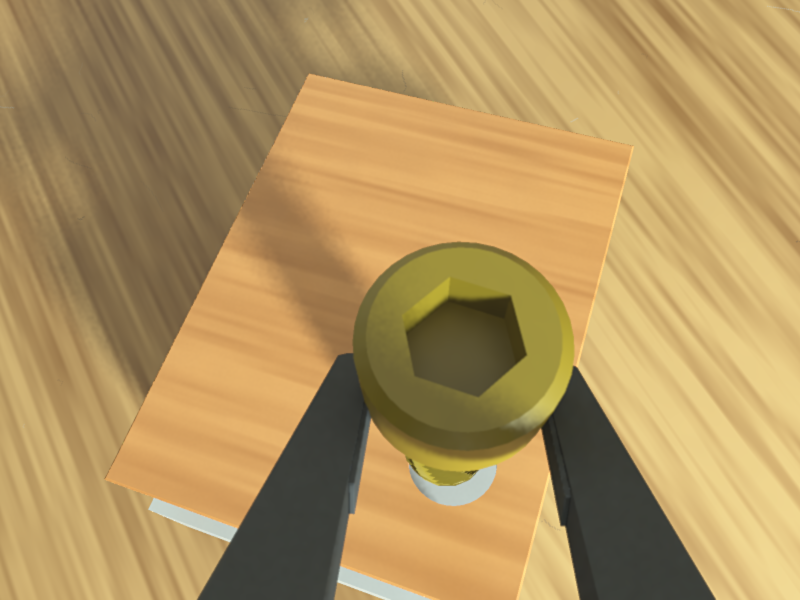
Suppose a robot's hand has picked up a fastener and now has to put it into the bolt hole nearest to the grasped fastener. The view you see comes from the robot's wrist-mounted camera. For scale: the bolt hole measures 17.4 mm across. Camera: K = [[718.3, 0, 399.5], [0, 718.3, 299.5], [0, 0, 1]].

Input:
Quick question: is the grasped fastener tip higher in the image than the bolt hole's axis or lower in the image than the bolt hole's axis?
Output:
higher

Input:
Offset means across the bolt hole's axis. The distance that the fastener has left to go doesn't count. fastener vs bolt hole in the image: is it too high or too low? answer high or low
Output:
high

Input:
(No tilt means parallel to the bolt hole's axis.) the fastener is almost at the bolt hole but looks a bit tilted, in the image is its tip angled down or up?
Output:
its tip is angled up.

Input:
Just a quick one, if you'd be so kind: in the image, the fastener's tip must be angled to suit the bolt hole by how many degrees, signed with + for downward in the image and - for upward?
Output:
+2.3°

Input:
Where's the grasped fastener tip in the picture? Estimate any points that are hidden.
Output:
x=445, y=443

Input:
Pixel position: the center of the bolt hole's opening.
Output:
x=452, y=460

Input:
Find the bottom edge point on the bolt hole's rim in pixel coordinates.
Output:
x=453, y=505

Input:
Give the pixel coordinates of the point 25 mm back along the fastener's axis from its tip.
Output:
x=451, y=408

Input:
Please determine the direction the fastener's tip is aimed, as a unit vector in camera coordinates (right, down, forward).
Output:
[0.02, 0.39, 0.92]

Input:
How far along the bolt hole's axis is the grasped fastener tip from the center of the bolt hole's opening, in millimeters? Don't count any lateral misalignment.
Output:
Hard to tell from nearly end-on: probably 0 to 13 mm. A side view would help.

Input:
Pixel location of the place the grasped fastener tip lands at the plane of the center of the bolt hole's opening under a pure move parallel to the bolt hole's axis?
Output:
x=445, y=456

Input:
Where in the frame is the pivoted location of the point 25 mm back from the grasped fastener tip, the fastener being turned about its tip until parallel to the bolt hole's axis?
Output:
x=443, y=402
